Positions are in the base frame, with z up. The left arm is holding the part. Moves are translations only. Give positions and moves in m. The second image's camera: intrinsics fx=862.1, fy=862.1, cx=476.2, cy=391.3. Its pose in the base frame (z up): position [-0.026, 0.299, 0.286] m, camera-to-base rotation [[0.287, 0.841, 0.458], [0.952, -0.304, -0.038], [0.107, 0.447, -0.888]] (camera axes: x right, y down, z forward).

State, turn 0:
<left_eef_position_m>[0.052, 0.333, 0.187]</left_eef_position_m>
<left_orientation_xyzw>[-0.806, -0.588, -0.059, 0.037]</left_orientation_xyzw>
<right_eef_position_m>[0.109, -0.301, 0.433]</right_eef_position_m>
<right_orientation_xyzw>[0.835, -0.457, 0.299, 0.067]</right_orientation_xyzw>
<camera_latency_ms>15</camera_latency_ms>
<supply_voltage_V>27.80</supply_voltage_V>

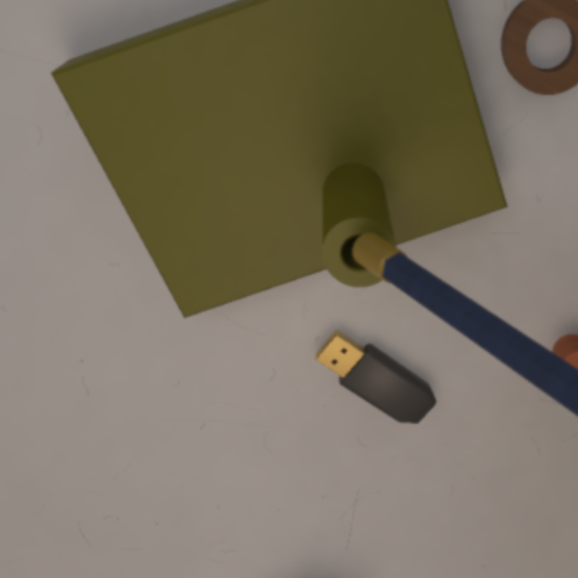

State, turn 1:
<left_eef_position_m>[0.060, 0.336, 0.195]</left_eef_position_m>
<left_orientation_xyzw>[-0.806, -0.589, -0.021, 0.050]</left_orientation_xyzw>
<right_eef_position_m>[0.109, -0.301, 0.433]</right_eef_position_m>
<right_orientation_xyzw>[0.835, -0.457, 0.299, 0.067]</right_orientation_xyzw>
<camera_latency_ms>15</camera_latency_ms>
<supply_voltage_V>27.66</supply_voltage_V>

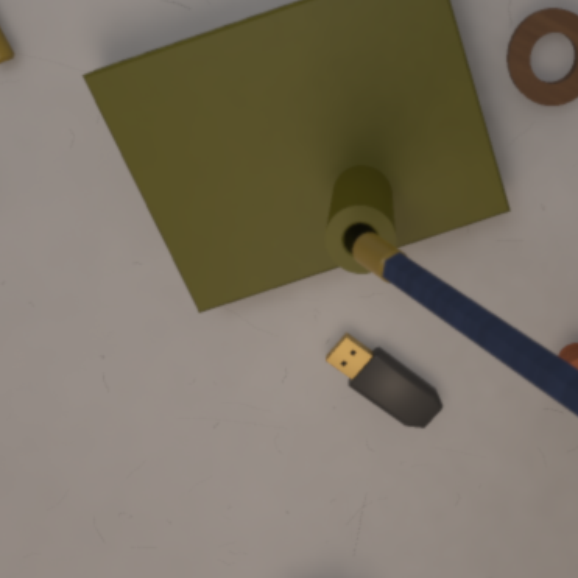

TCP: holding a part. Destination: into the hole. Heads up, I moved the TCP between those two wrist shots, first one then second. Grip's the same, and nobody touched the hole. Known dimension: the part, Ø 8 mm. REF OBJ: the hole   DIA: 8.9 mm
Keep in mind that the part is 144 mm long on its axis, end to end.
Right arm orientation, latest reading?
[0.835, -0.457, 0.299, 0.067]
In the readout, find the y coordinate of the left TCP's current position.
0.336
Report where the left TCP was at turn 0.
[0.052, 0.333, 0.187]
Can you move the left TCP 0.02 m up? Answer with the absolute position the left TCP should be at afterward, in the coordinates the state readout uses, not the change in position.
[0.060, 0.336, 0.215]
